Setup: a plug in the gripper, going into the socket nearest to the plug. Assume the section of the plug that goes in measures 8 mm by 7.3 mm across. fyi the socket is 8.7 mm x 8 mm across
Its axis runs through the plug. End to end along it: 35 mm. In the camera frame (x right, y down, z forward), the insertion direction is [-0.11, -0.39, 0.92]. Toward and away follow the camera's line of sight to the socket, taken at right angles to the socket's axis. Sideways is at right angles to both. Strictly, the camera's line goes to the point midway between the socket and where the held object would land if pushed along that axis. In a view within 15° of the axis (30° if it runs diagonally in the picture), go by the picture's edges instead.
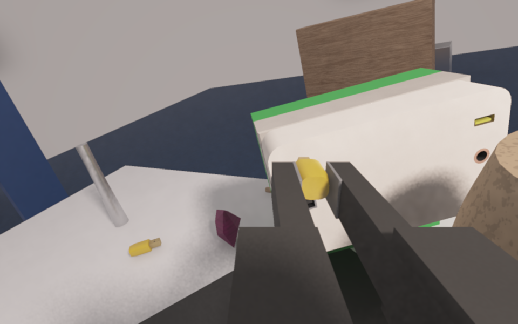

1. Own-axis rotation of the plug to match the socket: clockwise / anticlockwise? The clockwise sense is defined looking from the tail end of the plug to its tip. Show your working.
Across its tip, its midline runs from (296, 163) to (310, 163)
Matched to the socket, that would run from (296, 164) to (310, 161)
So it's rolled about 14° clockwise
=> anticlockwise
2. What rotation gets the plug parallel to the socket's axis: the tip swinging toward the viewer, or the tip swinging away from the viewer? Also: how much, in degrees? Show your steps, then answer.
Tip at (303, 163)
30 mm back along its center line: (312, 183)
If it were straight, that would be at (319, 188)
The difference has a component of 7.2 px toward the viewer
At about 1.89 px/mm, that's 7.2 / 1.89 = 3.8 mm
Its tail end leans asin(3.8 / 30) = 7° that way, so its tip points away from the viewer
=> toward, 7 deg
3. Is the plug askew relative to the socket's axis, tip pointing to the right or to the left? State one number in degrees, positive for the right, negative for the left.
3
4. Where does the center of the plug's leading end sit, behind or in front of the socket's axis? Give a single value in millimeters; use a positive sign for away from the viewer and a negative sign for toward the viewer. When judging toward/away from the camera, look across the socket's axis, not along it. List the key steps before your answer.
Tip at (303, 163), socket at (307, 202)
Gap along the axis ≈ 9.2 mm
Pushed straight in, it lands at (299, 156)
Its miss has a component of 44.3 px toward the viewer
Scale that way ≈ 1.46 px/mm
Offset = 44.3 / 1.46 = 30.3 mm
=> -30.3
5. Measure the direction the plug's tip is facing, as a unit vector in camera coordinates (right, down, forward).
[0.00, -0.31, 0.95]
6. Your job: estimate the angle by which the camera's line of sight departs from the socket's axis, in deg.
34 deg
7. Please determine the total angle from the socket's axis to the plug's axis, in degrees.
8 deg
